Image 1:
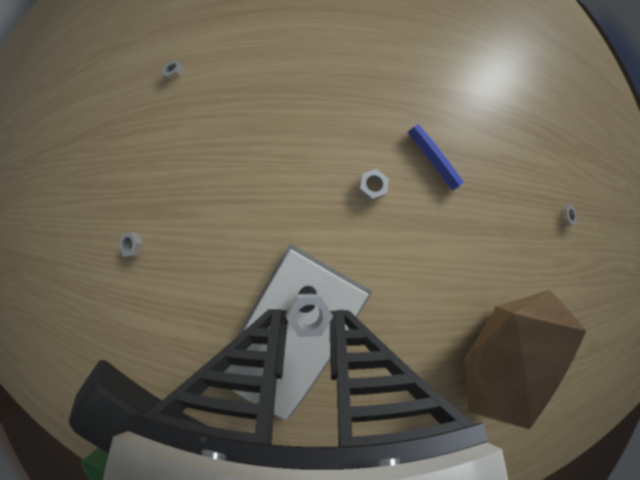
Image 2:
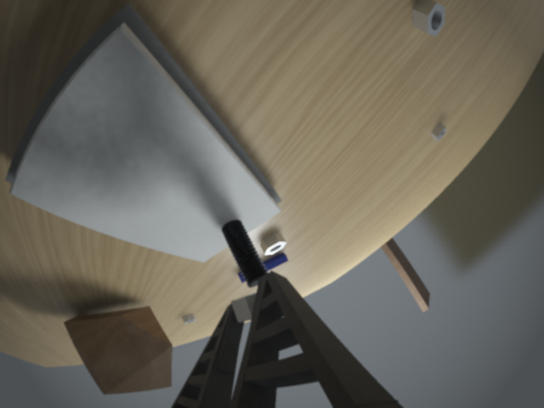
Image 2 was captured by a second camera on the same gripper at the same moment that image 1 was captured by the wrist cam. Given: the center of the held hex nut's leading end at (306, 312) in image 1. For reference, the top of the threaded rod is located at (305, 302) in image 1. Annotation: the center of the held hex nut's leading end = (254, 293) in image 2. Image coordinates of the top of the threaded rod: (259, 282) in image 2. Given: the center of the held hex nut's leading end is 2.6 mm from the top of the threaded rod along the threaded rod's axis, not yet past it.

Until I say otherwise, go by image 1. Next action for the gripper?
Tilt the held hex nut's back end 11° left, pivoting on its leading end. Move the held hex nut 1 mm left and 3 mm up in the image. Then slide it straight on.
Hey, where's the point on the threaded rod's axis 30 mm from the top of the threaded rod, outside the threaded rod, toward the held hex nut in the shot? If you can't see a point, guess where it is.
(297, 323)
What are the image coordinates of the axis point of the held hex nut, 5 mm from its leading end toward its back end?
(309, 316)
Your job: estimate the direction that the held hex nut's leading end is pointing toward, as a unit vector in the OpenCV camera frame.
[-0.19, 0.07, 0.98]
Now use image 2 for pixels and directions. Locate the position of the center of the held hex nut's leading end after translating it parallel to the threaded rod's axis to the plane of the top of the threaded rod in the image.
(250, 285)
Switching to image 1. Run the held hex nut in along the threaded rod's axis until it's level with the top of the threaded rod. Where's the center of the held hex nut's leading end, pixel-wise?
(307, 311)
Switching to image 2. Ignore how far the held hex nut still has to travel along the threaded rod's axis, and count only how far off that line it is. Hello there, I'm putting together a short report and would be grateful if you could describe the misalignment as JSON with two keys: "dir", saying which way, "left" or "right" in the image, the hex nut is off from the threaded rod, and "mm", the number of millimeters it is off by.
{"dir": "left", "mm": 3}
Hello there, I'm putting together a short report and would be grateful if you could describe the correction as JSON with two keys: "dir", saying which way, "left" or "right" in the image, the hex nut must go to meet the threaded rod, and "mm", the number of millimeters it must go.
{"dir": "right", "mm": 3}
